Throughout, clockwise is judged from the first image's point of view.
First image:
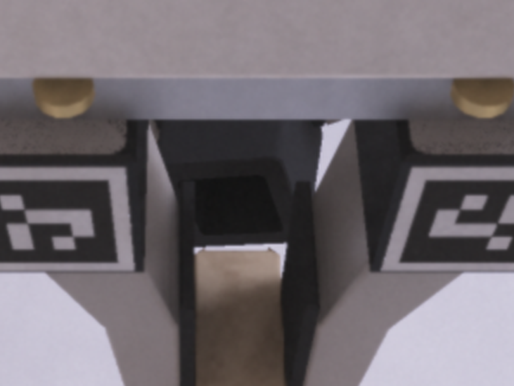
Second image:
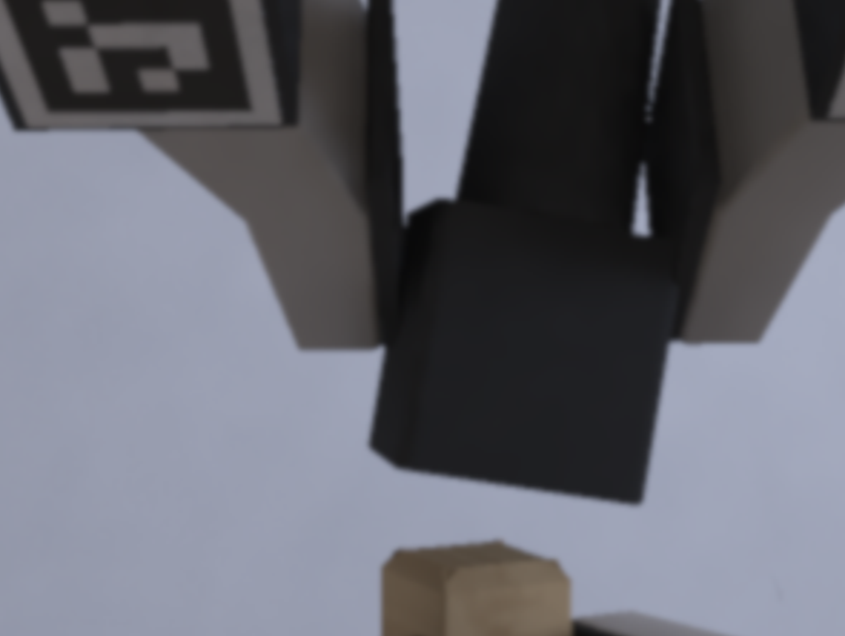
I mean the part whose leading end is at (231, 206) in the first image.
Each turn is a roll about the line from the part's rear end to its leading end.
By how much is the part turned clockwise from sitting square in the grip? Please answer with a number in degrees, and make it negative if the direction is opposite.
9
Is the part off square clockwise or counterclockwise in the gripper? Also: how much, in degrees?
9° clockwise
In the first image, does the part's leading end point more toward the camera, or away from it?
toward
